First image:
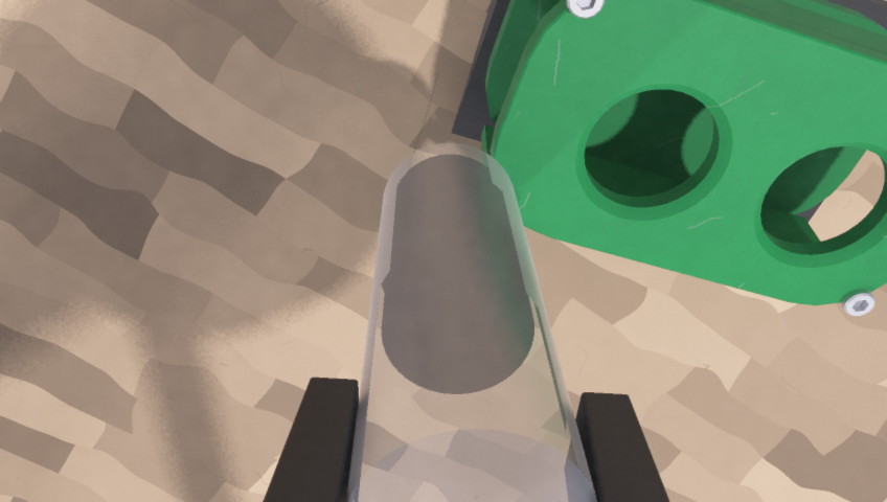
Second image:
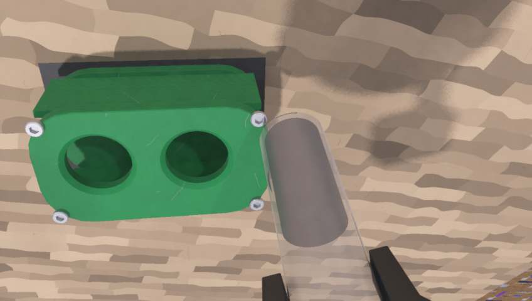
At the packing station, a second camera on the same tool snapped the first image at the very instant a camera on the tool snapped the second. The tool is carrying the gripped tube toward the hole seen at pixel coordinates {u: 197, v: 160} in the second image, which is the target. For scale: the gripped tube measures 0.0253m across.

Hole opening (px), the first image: (653, 156)
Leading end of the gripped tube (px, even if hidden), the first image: (449, 203)
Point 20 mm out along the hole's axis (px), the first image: (676, 210)
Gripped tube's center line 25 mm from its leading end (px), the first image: (453, 266)
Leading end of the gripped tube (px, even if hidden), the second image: (291, 136)
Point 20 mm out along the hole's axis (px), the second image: (197, 190)
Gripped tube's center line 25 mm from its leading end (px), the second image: (303, 182)
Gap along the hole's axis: 10.7 mm
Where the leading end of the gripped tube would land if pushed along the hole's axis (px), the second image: (286, 122)
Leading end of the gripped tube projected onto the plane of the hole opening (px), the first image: (449, 175)
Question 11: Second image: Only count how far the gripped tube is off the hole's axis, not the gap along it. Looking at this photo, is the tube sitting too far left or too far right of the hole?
It's sitting too far right.
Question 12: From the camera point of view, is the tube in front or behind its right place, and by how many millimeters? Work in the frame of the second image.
In front, 11.6 mm
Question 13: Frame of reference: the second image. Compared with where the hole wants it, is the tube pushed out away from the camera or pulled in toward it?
Pulled in
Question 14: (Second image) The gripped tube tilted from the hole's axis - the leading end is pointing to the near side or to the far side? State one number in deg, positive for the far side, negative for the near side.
-8
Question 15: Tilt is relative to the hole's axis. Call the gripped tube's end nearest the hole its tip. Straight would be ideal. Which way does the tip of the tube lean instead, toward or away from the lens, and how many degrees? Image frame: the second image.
Toward the lens, 8°
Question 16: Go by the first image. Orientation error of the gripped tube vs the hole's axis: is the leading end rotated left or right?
Left
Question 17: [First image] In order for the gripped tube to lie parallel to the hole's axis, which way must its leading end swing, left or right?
Right
